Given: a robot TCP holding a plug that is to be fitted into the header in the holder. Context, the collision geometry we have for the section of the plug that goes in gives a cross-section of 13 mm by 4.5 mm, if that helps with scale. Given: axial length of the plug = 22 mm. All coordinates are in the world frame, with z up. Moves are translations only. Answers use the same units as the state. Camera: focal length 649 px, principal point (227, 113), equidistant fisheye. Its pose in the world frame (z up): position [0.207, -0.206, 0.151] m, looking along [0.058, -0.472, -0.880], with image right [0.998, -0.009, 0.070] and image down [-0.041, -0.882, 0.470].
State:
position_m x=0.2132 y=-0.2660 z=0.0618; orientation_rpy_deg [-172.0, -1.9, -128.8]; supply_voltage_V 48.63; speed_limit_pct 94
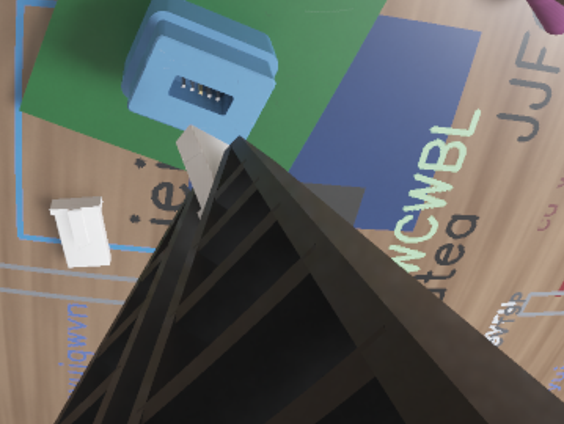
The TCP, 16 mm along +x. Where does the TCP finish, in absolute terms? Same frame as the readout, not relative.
x=0.2292 y=-0.2660 z=0.0618
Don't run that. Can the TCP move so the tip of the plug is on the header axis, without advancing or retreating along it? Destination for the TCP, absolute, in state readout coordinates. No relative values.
x=0.2123 y=-0.2677 z=0.0618
